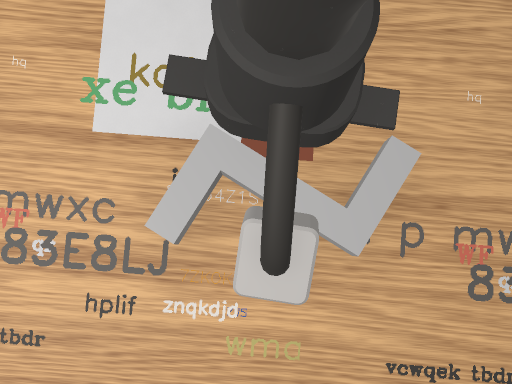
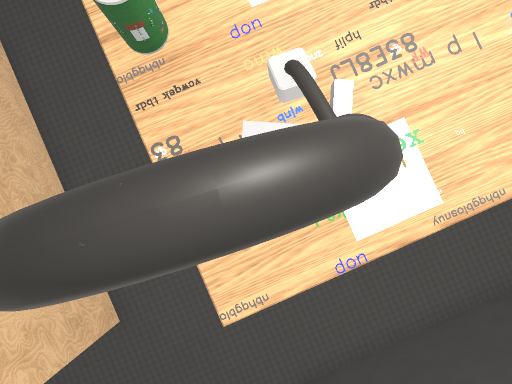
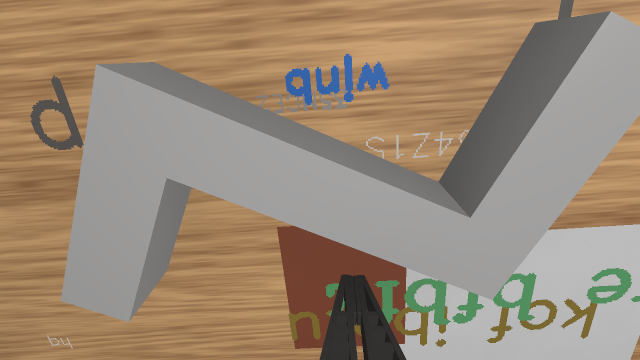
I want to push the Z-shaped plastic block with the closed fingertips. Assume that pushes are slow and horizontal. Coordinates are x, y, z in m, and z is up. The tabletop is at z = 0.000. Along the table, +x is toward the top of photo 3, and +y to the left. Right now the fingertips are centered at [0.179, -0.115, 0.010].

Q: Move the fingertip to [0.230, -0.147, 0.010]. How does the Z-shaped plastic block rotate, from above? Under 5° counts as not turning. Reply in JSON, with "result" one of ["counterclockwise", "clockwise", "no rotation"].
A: {"result": "counterclockwise"}
